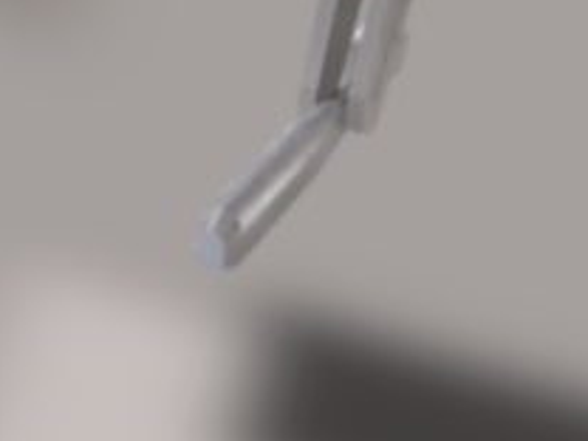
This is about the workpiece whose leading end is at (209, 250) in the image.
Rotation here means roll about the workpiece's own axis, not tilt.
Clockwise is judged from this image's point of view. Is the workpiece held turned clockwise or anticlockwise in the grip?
Clockwise
